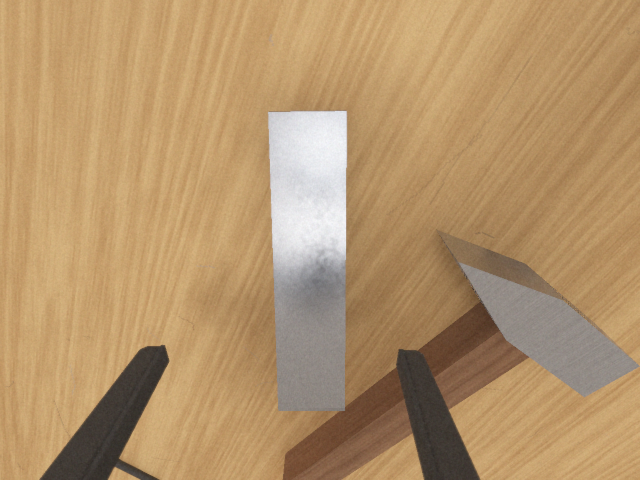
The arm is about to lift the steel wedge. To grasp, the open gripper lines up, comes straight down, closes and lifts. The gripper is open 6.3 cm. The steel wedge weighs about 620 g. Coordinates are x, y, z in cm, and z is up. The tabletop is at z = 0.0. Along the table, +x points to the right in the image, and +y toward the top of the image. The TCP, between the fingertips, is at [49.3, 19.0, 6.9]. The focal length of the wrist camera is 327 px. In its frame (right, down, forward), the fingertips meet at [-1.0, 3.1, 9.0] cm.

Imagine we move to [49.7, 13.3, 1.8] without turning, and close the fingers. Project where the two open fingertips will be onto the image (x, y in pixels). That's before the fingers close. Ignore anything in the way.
[243, 355] and [371, 357]

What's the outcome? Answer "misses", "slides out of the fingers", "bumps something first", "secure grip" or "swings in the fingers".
secure grip

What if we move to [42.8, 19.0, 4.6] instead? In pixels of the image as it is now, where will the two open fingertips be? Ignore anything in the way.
[4, 298] and [190, 301]

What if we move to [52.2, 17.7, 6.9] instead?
[274, 385] and [490, 388]

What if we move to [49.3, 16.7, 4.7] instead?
[206, 351] and [378, 354]

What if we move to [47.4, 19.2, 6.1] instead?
[114, 327] and [328, 330]

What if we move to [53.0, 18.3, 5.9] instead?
[306, 347] and [509, 350]

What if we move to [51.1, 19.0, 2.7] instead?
[259, 269] and [422, 271]
